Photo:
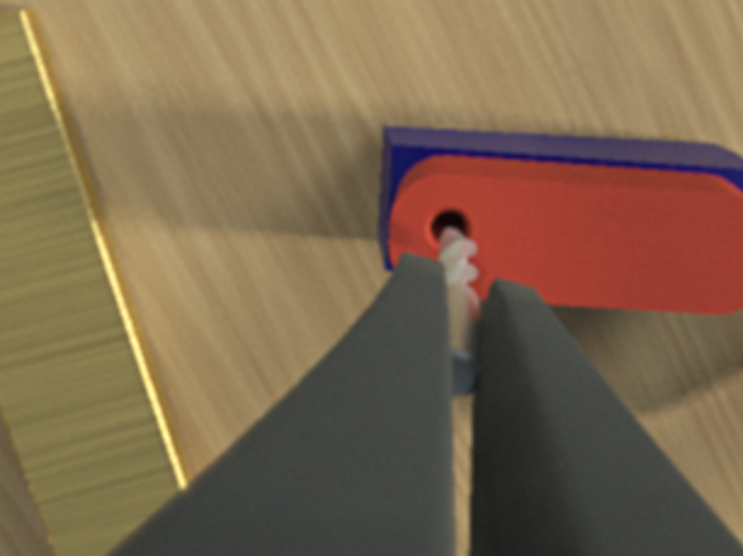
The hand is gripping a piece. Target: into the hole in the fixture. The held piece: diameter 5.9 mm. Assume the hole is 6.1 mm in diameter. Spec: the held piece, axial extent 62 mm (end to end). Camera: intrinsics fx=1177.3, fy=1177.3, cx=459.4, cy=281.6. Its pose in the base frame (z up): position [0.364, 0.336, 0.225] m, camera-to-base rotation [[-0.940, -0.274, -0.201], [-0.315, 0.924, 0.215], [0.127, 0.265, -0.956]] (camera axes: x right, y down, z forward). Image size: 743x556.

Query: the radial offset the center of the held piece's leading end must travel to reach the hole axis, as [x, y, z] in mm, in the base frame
[1.8, -0.9, -0.2]
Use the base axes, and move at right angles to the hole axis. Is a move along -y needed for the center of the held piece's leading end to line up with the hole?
yes
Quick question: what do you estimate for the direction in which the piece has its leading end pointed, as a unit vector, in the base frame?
[-0.13, -0.03, -0.99]
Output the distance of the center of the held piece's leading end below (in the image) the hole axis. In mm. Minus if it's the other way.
1
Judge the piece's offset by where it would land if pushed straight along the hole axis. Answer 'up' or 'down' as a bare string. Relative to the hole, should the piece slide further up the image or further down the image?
up
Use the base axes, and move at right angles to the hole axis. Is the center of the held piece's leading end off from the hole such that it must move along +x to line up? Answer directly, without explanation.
yes
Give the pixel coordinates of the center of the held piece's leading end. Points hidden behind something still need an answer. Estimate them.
(457,243)
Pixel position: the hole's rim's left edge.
(429,229)
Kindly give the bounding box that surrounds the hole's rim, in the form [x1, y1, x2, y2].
[429, 210, 467, 248]
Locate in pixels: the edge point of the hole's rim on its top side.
(448,210)
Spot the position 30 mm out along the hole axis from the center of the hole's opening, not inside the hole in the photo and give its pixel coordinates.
(445,277)
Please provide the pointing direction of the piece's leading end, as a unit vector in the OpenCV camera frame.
[0.01, -0.26, 0.97]
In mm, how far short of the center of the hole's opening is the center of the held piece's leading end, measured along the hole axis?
Can't tell exactly from nearly end-on: roughly 0 to 12 mm. A look from the side would help.
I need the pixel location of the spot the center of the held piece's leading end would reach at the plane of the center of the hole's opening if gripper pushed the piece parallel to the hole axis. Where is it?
(457,238)
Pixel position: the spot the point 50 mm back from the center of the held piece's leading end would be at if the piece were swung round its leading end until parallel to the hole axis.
(455,341)
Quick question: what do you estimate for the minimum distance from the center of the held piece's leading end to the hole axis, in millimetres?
2 mm
